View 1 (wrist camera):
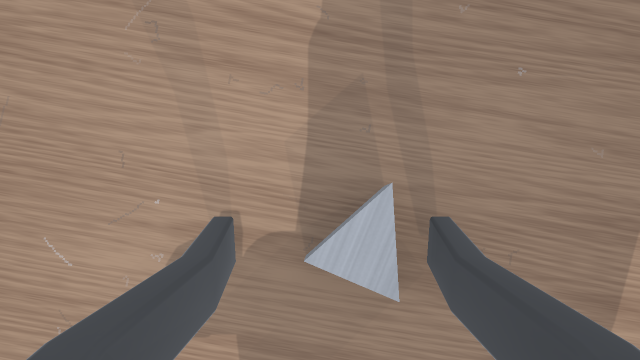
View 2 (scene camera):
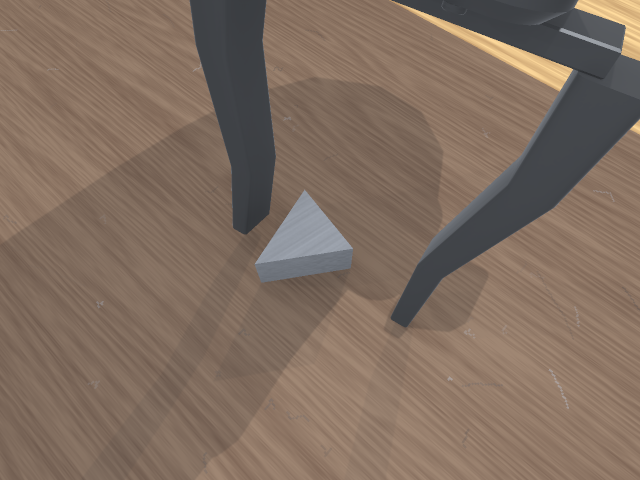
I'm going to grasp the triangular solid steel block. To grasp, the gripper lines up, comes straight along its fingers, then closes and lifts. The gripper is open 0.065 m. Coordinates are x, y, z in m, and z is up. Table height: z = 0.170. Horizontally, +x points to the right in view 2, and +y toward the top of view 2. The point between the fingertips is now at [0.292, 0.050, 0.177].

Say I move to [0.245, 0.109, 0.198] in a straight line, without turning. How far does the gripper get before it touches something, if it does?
About 0.027 m
